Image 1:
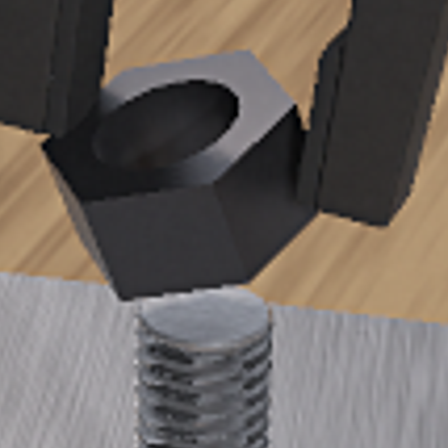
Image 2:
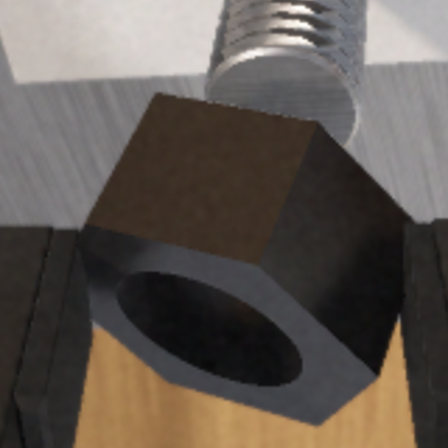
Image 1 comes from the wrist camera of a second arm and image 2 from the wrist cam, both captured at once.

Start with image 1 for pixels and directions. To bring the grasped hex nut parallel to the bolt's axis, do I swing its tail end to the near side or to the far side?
far side
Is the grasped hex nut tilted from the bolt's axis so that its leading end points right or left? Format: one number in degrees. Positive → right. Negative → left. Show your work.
Leading end at (204, 224)
10 mm back along its center line: (176, 151)
If it were straight, that would be at (206, 142)
The difference has a component of 29.5 px left
At about 9.19 px/mm, that's 29.5 / 9.19 = 3.2 mm
Its tail end leans asin(3.2 / 10) = 19° that way, so its leading end points right
Answer: 19
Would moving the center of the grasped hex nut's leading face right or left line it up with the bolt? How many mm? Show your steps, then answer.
Leading end at (204, 224), bolt at (205, 310)
Gap along the axis ≈ 11.0 mm
Pushed straight on, it lands at (202, 310)
Its miss has a component of 2.2 px left
Scale that way ≈ 8.84 px/mm
Offset = 2.2 / 8.84 = 0.2 mm
Answer: right, 0.2 mm
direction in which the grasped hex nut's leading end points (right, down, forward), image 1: [0.23, 0.73, 0.65]
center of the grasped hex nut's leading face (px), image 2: (266, 194)
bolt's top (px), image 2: (280, 113)
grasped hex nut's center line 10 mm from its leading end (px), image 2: (224, 292)
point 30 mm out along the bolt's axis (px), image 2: (243, 375)
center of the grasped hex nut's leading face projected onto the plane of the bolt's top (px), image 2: (278, 113)
